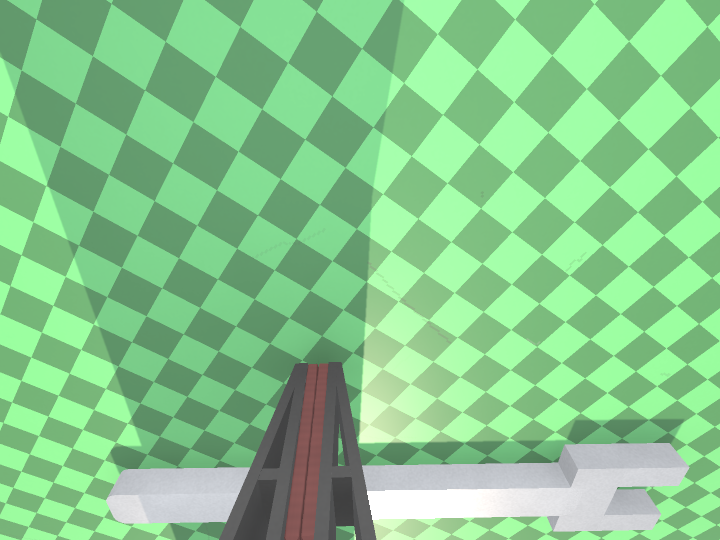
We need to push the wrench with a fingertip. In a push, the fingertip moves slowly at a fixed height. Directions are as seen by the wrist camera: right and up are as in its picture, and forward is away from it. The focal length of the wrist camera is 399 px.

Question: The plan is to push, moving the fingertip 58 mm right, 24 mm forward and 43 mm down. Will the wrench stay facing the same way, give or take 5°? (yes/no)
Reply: no
